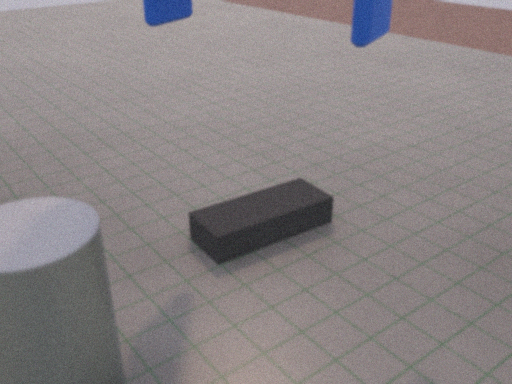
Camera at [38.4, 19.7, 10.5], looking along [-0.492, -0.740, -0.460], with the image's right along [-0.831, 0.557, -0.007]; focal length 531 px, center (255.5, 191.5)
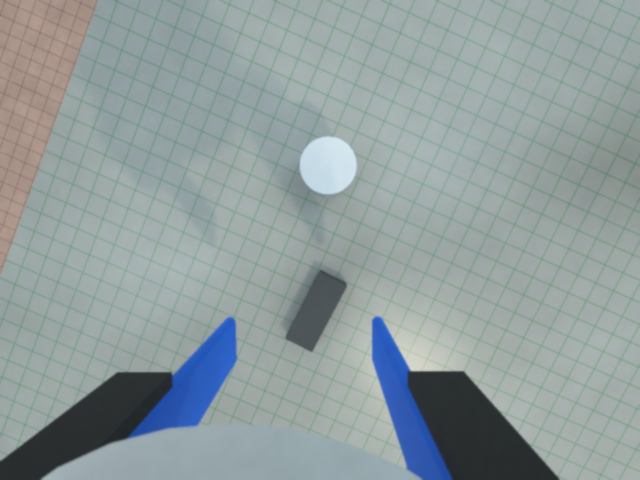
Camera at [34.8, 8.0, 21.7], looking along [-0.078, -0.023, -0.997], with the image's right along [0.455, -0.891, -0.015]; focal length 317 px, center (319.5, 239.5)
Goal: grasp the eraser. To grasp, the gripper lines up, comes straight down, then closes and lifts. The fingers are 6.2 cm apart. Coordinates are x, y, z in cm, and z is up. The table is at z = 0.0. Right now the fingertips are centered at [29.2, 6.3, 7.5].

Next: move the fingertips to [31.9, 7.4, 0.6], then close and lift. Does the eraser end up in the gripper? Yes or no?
No

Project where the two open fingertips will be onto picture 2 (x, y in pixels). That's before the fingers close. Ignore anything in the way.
[268, 257] and [360, 257]
